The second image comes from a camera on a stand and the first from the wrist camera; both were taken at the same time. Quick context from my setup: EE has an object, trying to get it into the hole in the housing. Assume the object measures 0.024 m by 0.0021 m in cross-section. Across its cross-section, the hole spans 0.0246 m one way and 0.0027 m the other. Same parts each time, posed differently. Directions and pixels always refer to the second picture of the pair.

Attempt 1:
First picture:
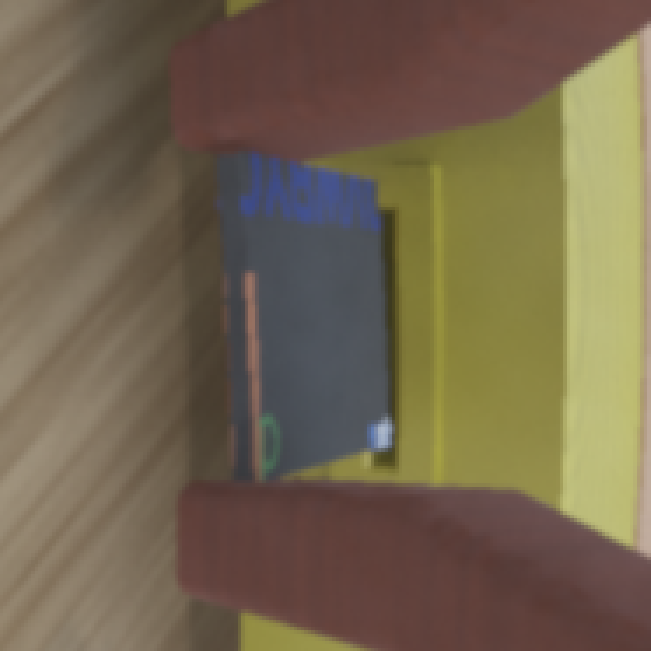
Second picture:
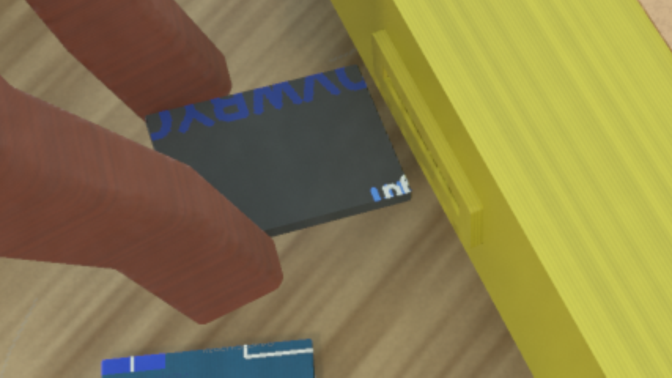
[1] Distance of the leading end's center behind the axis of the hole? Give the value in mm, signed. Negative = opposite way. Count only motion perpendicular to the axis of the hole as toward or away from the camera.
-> 0.4
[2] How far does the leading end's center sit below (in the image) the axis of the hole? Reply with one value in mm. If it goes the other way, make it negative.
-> -3.1

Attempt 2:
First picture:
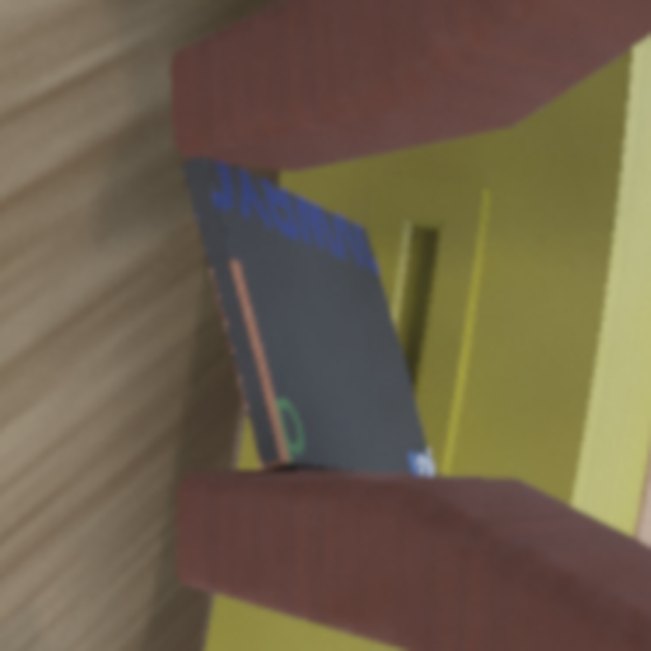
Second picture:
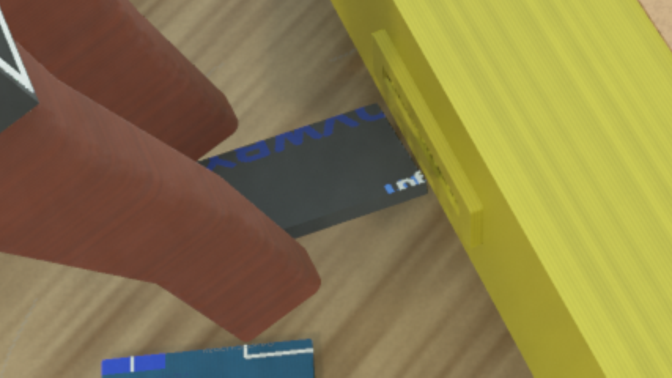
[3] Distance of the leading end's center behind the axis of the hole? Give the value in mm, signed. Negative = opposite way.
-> 0.1
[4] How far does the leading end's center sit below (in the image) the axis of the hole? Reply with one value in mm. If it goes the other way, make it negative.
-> -0.1

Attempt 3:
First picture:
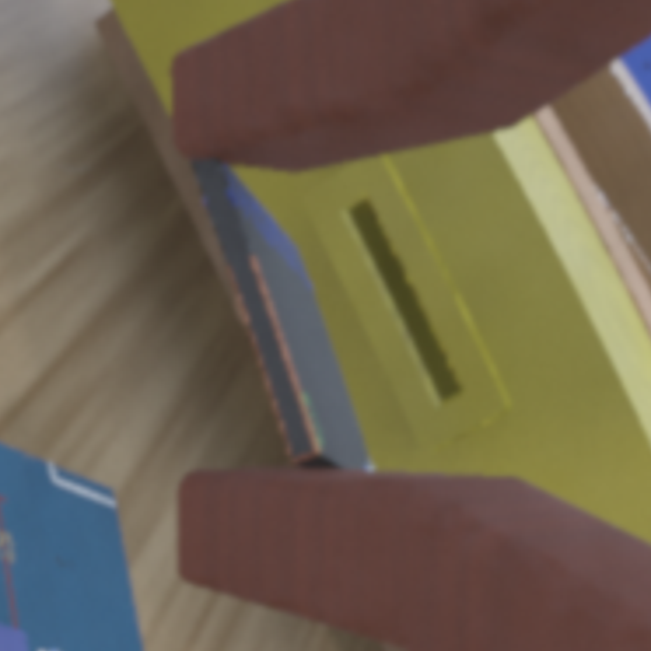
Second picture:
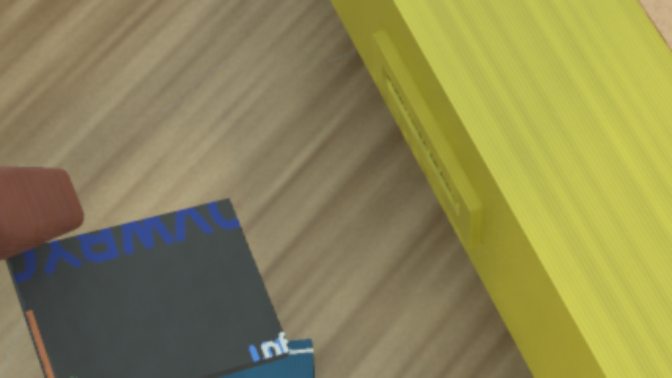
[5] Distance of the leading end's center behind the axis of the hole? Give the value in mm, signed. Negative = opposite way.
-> -4.0
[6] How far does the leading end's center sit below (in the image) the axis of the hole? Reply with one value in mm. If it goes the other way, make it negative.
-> 8.9

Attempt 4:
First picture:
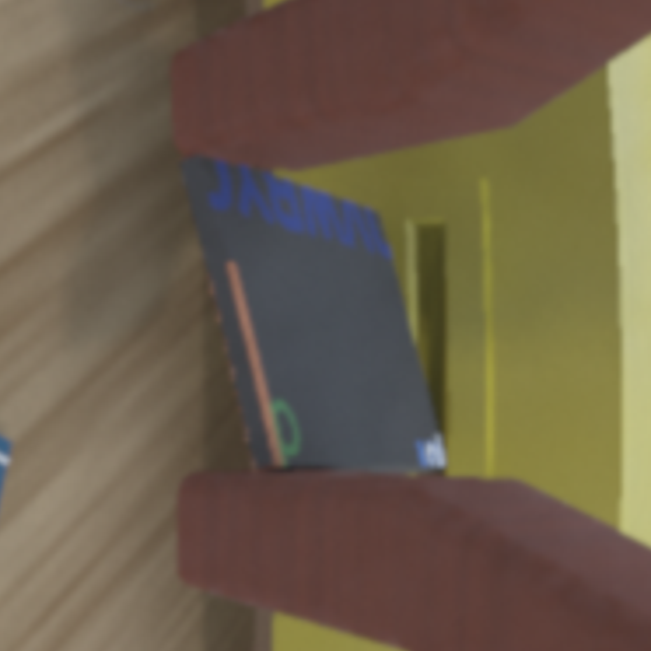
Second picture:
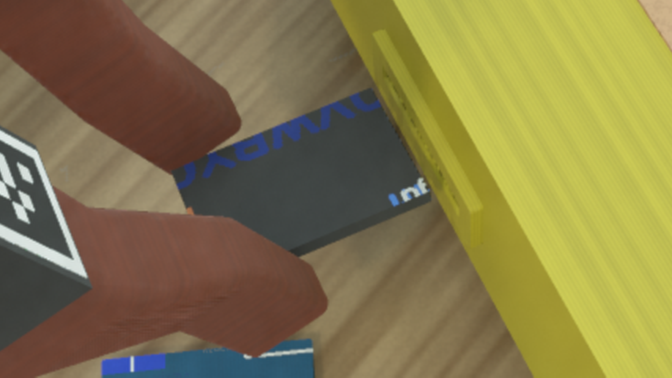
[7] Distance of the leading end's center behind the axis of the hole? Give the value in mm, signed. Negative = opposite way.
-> 2.2
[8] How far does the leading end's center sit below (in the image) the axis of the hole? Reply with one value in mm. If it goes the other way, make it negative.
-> -0.6

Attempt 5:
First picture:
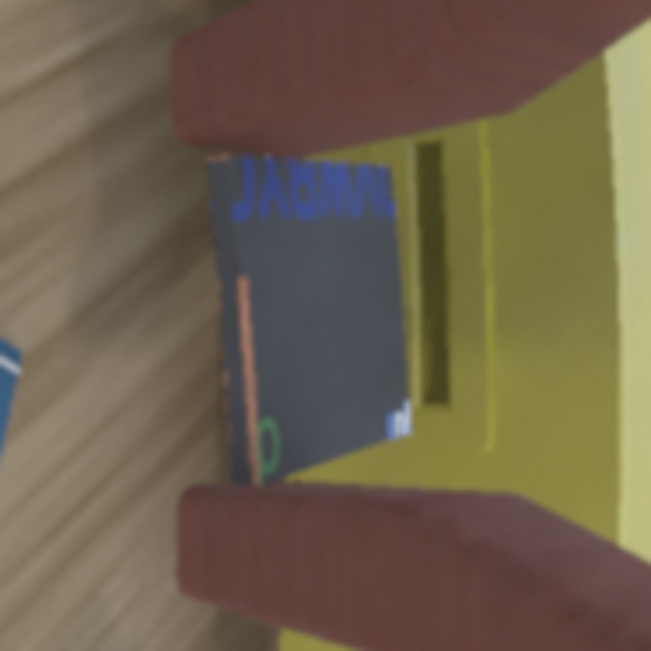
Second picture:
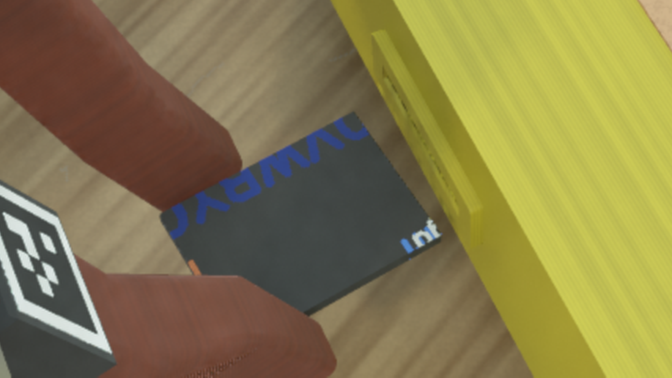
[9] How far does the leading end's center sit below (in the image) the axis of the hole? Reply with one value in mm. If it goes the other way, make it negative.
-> 3.4

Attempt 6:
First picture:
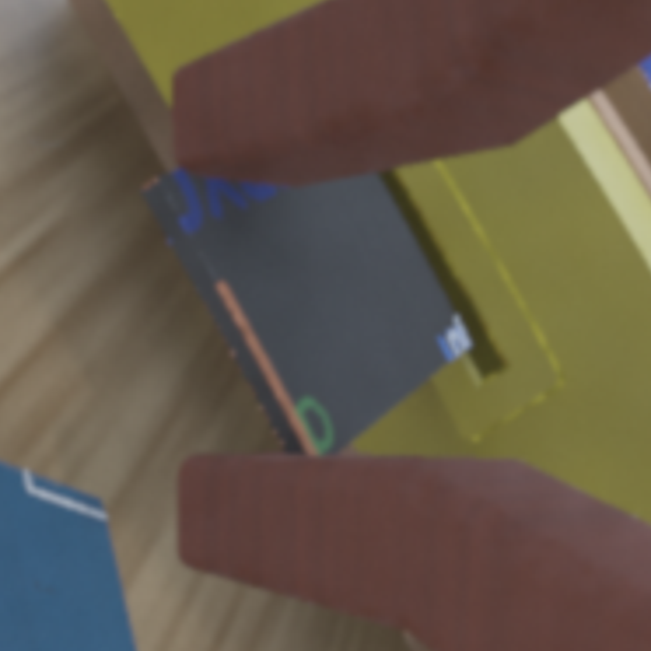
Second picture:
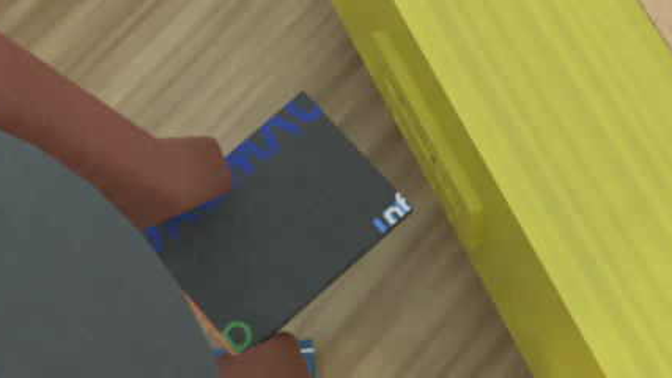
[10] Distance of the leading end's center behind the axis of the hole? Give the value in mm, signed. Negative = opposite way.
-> -0.4
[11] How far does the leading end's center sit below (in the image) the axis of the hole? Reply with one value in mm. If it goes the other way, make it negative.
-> -2.0
